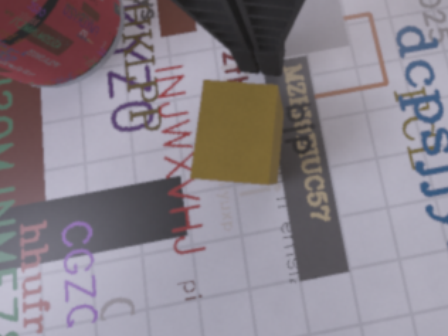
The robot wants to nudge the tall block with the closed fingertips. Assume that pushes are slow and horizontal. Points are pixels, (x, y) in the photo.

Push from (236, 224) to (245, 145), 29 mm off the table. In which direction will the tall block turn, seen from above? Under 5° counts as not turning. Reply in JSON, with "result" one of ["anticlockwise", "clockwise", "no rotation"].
{"result": "no rotation"}
